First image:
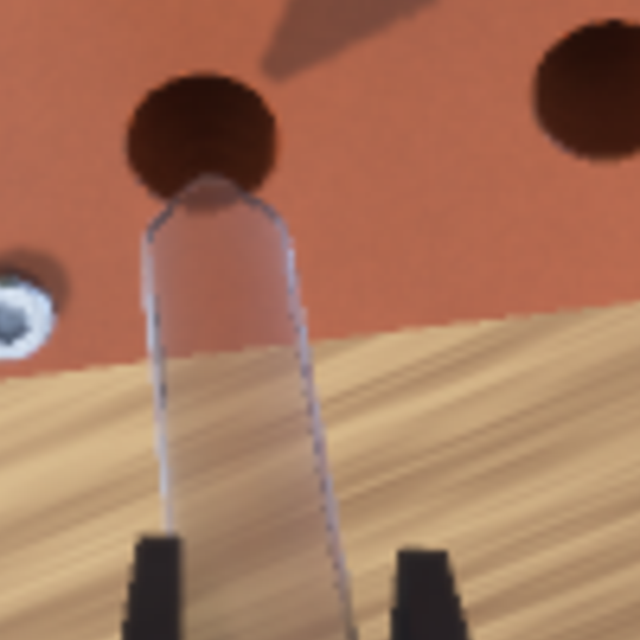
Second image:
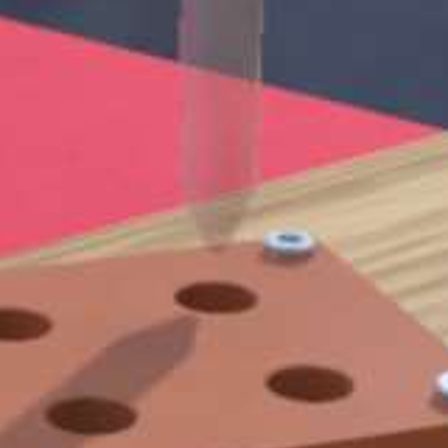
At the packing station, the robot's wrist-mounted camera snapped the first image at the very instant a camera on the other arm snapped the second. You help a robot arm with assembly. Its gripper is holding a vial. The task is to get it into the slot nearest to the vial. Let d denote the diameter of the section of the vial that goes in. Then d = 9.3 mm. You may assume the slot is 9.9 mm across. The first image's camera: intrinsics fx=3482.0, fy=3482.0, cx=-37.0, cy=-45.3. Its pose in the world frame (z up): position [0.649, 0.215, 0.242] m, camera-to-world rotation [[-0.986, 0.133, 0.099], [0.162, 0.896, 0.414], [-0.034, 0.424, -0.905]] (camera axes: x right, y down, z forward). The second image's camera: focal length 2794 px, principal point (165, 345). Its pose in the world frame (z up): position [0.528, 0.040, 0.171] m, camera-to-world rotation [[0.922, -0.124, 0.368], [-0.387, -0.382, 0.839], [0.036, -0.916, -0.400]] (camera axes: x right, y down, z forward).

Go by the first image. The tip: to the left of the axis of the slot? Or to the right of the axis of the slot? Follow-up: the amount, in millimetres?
0 mm
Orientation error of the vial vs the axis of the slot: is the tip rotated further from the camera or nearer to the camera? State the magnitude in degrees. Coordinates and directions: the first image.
1° further
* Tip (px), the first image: (208, 190)
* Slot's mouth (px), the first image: (203, 143)
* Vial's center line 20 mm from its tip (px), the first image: (229, 352)
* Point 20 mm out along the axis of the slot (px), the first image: (212, 302)
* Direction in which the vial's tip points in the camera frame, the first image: [0.00, -0.41, 0.91]
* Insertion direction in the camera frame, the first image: [0.03, -0.42, 0.90]
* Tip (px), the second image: (216, 249)
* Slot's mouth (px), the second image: (215, 297)
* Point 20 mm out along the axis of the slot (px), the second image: (223, 140)
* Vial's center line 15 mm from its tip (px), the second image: (219, 131)
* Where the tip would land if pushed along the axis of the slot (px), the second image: (214, 297)
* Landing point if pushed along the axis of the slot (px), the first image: (205, 144)
